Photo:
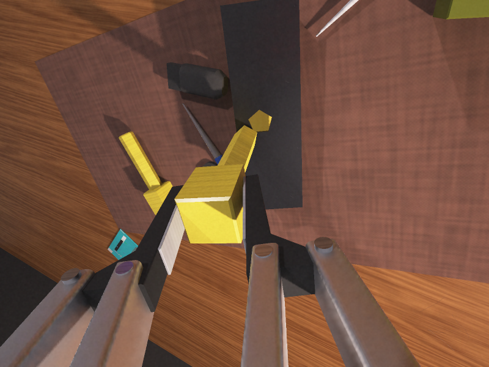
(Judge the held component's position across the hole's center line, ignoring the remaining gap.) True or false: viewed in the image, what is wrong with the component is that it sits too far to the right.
False

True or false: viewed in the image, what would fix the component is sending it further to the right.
True

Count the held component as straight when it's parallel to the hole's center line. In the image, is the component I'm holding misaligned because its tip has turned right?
Yes

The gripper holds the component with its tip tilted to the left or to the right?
The tip is tilted to the right.

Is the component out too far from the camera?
Yes

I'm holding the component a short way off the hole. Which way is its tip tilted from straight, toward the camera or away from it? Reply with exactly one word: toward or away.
toward

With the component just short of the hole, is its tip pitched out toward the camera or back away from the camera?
Out toward the camera

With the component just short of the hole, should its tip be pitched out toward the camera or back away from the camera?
Back away from the camera
